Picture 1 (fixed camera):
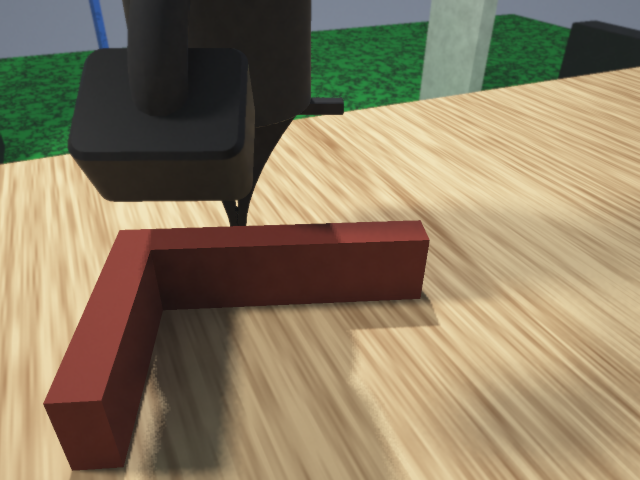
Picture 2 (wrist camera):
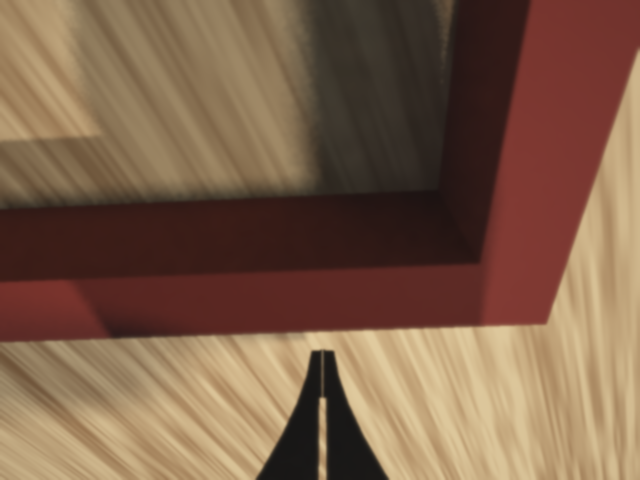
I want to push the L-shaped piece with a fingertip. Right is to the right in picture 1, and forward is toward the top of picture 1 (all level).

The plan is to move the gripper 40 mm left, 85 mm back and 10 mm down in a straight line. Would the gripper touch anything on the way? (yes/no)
yes
